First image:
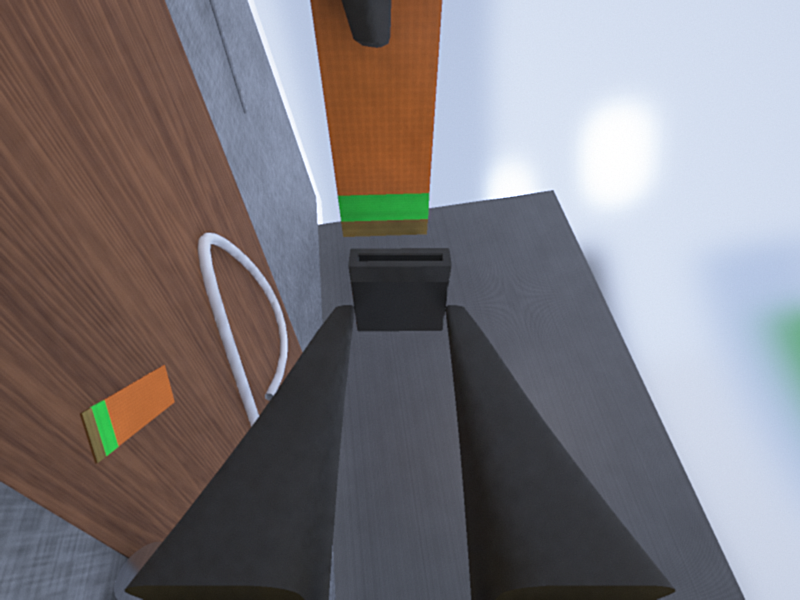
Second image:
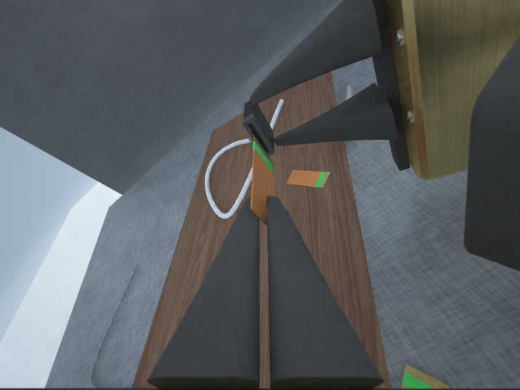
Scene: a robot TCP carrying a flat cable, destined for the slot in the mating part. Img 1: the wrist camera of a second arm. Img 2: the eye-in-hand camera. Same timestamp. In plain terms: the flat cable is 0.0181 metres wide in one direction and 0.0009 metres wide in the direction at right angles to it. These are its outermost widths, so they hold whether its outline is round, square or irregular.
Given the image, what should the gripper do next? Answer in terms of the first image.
Roll the flat cable 3 degrees clockwise, as seen from its tail end. Move the flat cable 3.2 mm right and 0.7 mm away from the camera. Then guide it straight in.

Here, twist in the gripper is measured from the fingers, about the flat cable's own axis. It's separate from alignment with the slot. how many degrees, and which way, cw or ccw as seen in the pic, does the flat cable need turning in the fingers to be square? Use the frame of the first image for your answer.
31° cw
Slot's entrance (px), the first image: (399, 257)
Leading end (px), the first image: (385, 234)
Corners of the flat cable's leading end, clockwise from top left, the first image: (343, 234), (426, 231), (426, 234), (343, 237)
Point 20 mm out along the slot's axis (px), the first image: (400, 178)
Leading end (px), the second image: (263, 150)
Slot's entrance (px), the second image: (259, 139)
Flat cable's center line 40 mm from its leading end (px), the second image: (264, 208)
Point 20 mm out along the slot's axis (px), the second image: (259, 162)
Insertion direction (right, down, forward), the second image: [0.00, -0.69, 0.72]
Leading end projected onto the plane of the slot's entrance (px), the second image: (263, 143)
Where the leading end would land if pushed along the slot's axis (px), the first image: (386, 259)

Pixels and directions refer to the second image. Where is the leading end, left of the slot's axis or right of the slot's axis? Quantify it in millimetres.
Right, 2.2 mm

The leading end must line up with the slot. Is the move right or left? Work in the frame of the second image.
Left
